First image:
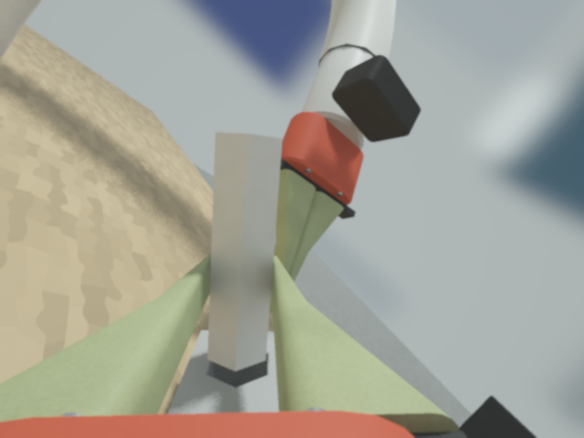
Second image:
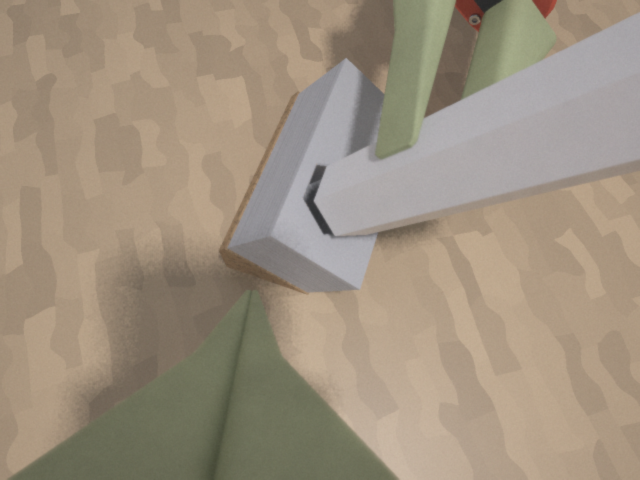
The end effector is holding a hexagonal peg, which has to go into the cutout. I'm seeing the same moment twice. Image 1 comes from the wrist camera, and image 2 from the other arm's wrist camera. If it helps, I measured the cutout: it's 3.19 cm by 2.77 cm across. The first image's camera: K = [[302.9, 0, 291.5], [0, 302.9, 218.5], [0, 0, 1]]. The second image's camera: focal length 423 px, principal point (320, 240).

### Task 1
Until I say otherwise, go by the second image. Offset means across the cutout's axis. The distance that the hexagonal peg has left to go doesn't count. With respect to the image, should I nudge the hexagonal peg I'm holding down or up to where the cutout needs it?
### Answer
up
